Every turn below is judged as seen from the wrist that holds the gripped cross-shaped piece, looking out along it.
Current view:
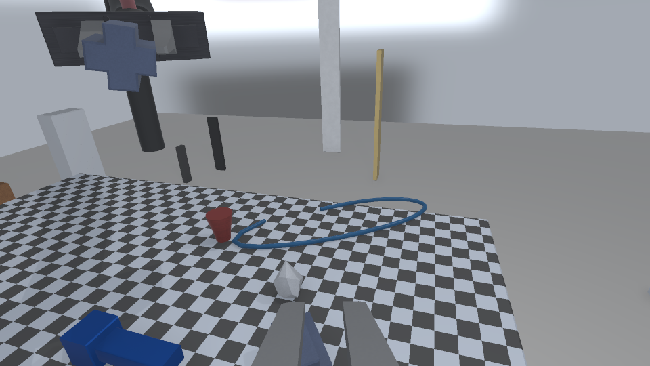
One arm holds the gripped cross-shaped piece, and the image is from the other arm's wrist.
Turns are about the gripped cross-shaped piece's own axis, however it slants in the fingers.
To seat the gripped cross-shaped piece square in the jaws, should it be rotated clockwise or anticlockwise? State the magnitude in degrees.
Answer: clockwise, 10.1 degrees
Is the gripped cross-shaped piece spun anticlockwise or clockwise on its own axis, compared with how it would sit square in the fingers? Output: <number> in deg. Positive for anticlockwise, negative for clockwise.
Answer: +10.1
